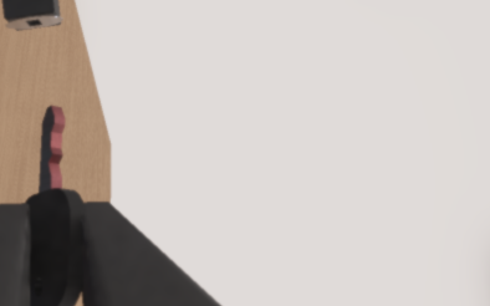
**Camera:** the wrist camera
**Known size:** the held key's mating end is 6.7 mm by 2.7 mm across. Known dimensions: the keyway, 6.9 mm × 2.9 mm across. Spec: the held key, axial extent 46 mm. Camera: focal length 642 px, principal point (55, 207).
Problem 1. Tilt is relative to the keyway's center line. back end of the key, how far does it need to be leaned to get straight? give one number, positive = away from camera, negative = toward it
+14.9°
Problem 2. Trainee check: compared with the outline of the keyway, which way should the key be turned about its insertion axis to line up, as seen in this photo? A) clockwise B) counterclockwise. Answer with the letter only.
B
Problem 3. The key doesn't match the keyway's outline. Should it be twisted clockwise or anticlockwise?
anticlockwise
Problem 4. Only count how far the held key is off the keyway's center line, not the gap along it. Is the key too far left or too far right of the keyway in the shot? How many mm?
Right, 2.3 mm
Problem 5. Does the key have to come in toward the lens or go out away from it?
in
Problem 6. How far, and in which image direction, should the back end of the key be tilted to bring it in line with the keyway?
9.0° to the right
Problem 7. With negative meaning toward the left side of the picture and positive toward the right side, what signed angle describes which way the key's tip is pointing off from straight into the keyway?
+9.0°
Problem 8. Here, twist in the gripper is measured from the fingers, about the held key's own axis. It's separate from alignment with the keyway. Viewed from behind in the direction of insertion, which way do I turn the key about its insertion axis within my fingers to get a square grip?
Anticlockwise
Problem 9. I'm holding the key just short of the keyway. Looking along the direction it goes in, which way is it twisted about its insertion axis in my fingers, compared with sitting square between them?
Clockwise
